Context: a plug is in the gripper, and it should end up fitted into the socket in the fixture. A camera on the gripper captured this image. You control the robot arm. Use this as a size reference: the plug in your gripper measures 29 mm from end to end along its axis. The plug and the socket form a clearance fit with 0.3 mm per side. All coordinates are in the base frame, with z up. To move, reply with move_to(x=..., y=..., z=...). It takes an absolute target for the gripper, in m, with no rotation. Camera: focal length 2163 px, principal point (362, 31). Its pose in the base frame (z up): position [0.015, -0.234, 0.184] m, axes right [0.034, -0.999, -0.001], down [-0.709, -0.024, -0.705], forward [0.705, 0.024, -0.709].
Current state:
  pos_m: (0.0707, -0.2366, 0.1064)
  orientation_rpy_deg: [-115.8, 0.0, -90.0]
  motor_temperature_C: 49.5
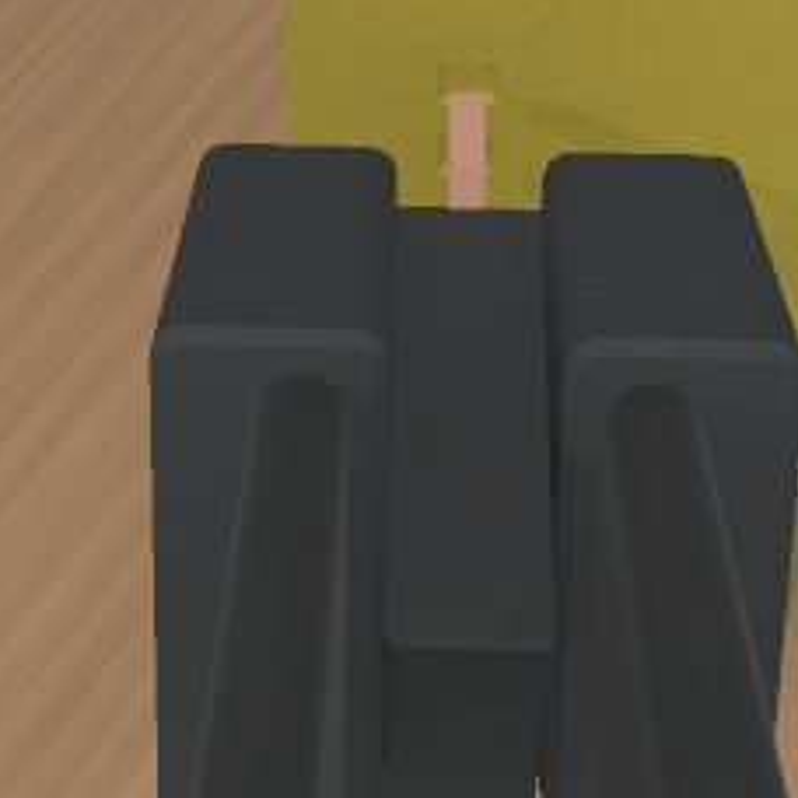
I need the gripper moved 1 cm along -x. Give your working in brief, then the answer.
Now at (0.0707, -0.2366, 0.1064)
Move by (-0.0100, 0.0000, 0.0000)
x: 0.0707 - 0.0100 = 0.0607
y: -0.2366 + 0.0000 = -0.2366
z: 0.1064 + 0.0000 = 0.1064
Final answer: move_to(x=0.0607, y=-0.2366, z=0.1064)
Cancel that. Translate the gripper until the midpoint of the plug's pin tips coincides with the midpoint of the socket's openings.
move_to(x=0.0721, y=-0.2367, z=0.1064)
